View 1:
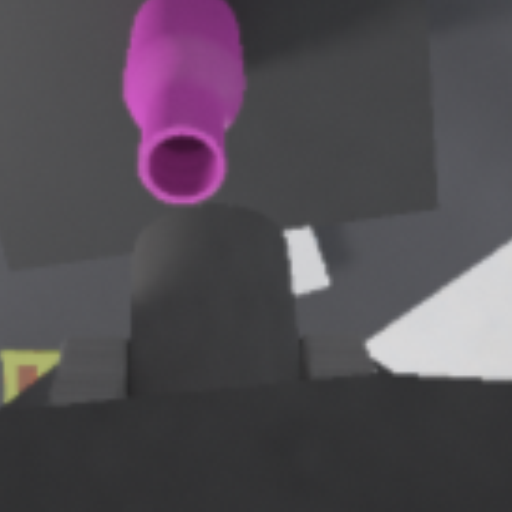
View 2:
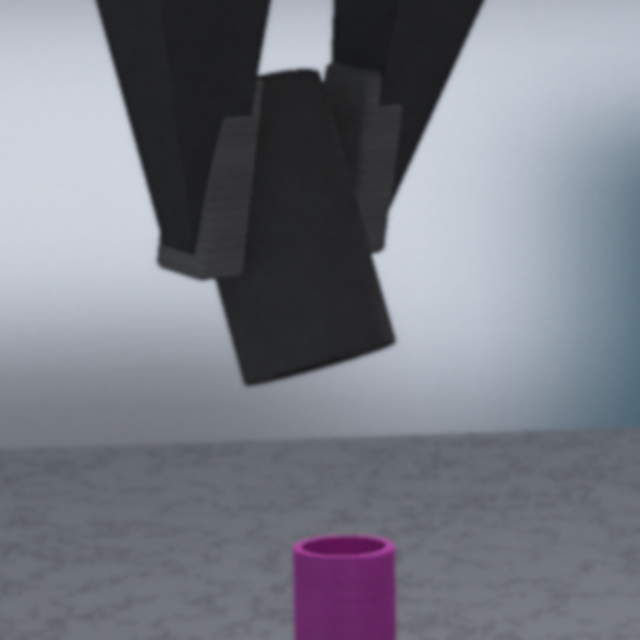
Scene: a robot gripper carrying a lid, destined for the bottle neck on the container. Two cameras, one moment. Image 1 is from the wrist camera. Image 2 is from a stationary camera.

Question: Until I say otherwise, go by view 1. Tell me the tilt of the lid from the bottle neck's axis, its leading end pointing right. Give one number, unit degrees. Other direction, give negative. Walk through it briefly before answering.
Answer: Leading end at [211, 252]
10 mm back along its center line: [214, 329]
If it were straight, that would be at [213, 307]
The difference has a component of 1.2 px right
At about 9.67 px/mm, that's 1.2 / 9.67 = 0.1 mm
Its back end leans asin(0.1 / 10) = 1° that way, so its leading end points left
Answer: -1

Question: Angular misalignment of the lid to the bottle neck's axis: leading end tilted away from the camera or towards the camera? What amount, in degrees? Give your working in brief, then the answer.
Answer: Leading end at [211, 252]
10 mm back along its center line: [214, 329]
If it were straight, that would be at [213, 307]
The difference has a component of 25.5 px away from the camera
At about 7.92 px/mm, that's 25.5 / 7.92 = 3.2 mm
Its back end leans asin(3.2 / 10) = 19° that way, so its leading end points towards the camera
Answer: Towards, 19 degrees
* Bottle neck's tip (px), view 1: [182, 166]
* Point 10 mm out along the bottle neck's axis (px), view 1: [181, 205]
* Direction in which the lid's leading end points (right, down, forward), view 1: [-0.04, -0.70, 0.71]
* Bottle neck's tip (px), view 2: [343, 546]
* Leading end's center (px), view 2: [321, 365]
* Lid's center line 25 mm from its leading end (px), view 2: [260, 147]
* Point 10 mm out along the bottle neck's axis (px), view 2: [342, 457]
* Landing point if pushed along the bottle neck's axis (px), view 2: [324, 552]
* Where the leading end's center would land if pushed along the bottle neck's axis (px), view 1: [209, 165]
